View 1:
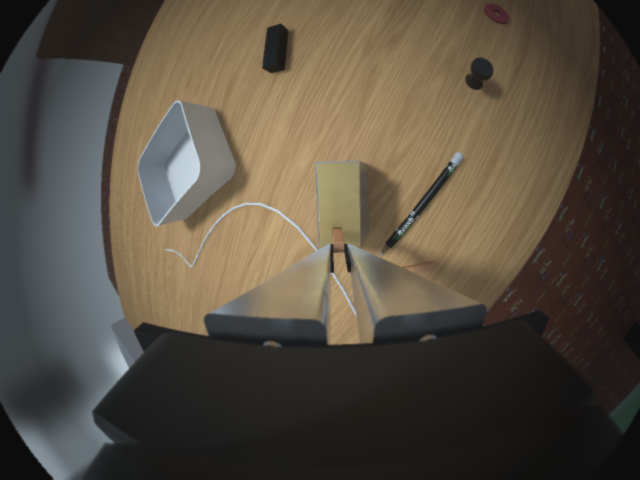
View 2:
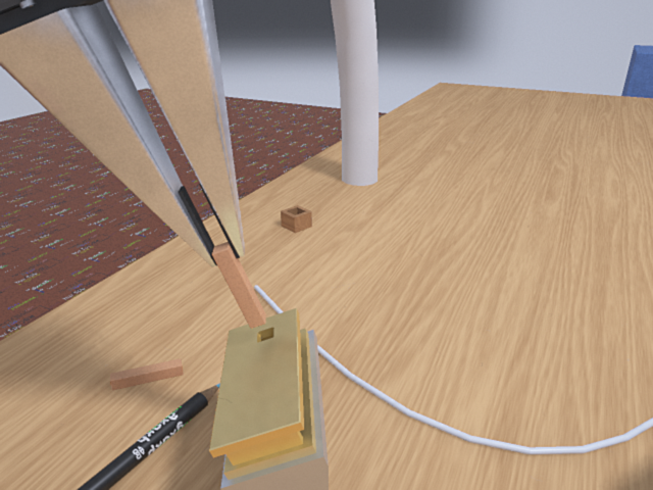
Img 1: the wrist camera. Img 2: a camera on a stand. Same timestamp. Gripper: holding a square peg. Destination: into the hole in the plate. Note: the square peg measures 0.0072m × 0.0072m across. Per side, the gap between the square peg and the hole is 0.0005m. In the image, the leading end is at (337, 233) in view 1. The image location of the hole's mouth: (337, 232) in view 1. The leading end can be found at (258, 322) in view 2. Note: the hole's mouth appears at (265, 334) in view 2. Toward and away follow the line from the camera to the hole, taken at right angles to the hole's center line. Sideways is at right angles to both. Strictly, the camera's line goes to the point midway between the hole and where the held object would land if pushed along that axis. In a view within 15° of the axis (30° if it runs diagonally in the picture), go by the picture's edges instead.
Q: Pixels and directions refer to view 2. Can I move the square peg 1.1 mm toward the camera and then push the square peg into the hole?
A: Not yet. That move goes the wrong way. Shift the square peg 1.1 mm away from the camera. Then slide it straight in.
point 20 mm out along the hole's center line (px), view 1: (338, 238)
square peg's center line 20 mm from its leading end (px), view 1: (338, 239)
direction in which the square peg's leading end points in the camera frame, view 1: [0.04, -0.25, 0.97]
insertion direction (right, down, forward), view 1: [0.04, -0.25, 0.97]
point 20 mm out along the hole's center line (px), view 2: (247, 299)
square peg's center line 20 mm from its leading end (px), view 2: (240, 285)
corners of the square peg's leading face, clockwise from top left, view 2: (252, 320), (265, 315), (264, 323), (251, 328)
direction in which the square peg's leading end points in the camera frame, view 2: [0.33, 0.83, 0.45]
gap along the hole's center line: 8.2 mm
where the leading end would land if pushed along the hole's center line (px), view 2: (265, 336)
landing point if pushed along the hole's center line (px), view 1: (337, 230)
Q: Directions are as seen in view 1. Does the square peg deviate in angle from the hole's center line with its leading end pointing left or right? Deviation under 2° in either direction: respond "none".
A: none
